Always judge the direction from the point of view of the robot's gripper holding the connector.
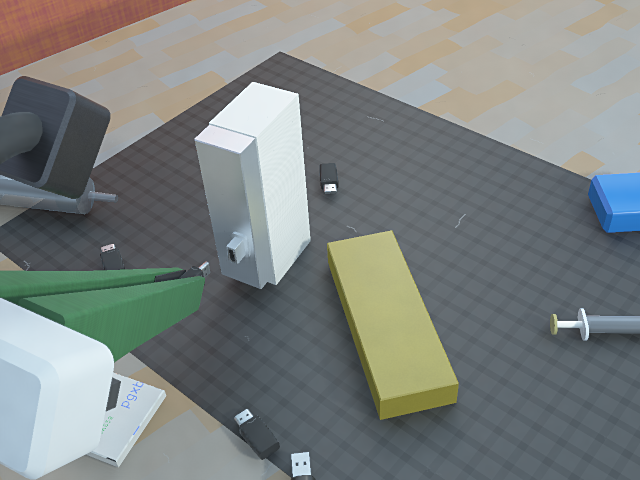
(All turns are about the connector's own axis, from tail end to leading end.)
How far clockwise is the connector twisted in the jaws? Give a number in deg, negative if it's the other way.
0
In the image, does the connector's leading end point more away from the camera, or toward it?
Away
